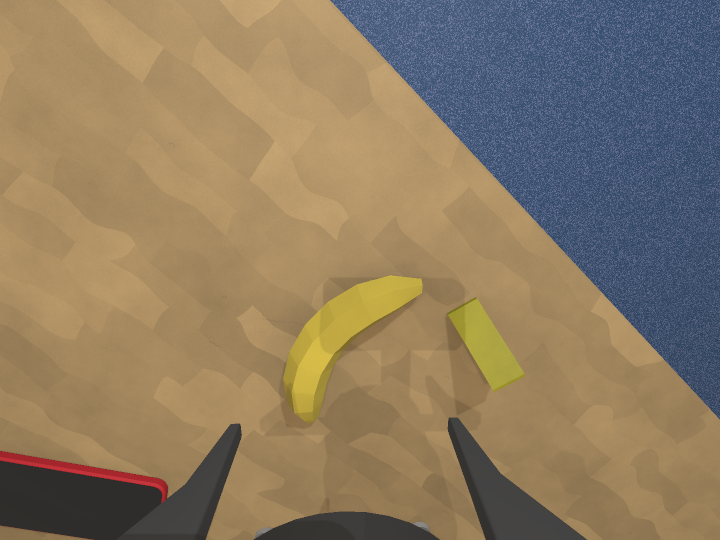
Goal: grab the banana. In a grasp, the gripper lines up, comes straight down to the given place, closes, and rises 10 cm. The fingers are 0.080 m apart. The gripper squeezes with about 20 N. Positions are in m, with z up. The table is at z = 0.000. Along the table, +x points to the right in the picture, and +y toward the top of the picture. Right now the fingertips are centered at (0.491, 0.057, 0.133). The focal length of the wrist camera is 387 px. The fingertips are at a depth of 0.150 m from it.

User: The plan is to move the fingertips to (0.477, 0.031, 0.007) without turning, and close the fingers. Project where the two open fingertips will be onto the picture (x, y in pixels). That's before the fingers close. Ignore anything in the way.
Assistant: (269, 335) and (381, 333)

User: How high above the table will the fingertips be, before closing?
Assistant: 0.007 m

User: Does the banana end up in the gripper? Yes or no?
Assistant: Yes

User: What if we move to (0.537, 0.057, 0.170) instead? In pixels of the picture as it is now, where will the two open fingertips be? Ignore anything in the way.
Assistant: (363, 513) and (627, 503)

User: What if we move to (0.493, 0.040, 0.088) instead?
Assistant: (270, 393) and (427, 389)

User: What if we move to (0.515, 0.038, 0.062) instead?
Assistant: (317, 369) and (455, 365)

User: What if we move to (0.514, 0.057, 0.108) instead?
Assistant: (306, 389) and (484, 384)

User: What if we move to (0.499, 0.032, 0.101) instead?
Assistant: (278, 424) and (442, 419)

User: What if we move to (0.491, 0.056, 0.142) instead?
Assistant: (234, 451) and (454, 444)
